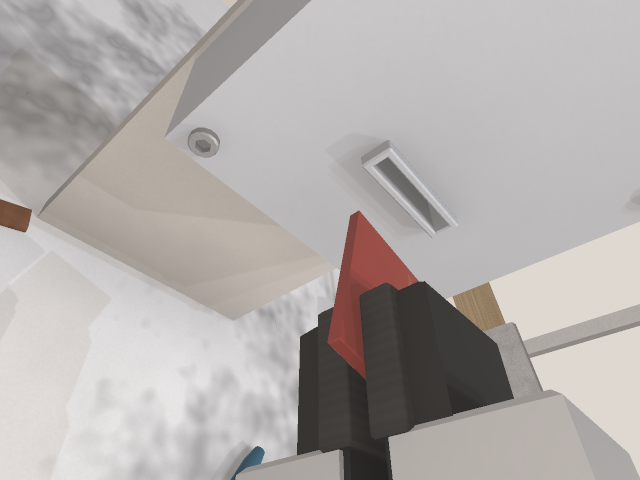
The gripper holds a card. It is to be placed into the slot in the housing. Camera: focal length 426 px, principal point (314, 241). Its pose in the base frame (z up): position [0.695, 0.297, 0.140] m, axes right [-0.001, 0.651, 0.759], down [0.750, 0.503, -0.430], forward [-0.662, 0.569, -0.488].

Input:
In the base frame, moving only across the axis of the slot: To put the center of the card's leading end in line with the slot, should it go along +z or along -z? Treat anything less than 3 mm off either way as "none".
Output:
+z
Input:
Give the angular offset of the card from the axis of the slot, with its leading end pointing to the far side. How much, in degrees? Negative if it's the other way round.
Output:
+15.8
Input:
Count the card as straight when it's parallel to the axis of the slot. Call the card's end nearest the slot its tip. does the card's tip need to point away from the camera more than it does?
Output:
no
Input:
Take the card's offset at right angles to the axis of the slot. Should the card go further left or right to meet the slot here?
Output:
right
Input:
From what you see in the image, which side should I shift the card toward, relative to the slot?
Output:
The right
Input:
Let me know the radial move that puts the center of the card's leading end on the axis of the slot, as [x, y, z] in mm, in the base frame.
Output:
[0.0, 2.2, 6.1]
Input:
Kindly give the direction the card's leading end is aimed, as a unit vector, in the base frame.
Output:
[-0.96, 0.28, -0.03]
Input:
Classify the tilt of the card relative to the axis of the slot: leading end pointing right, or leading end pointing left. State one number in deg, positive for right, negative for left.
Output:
+5.0
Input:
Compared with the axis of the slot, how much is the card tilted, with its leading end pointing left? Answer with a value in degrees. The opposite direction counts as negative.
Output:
-5.0
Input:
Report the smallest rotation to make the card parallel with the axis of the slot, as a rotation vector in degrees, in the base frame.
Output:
[0, 2, 16]
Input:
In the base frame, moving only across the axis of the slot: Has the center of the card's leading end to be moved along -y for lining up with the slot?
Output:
No
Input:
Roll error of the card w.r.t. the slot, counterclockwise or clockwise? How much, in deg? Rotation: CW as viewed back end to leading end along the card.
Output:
0.7° counterclockwise
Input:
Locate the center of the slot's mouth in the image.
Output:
(413, 199)
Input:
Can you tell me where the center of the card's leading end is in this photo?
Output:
(391, 255)
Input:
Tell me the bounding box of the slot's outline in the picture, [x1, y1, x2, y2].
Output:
[373, 158, 449, 233]
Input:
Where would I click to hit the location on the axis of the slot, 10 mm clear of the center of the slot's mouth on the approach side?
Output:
(421, 233)
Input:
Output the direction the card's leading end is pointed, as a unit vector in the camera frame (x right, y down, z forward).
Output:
[0.16, -0.56, 0.81]
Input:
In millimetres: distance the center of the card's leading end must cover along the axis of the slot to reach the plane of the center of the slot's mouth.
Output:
13.9 mm
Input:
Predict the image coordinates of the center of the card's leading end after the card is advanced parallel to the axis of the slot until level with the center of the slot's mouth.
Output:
(384, 206)
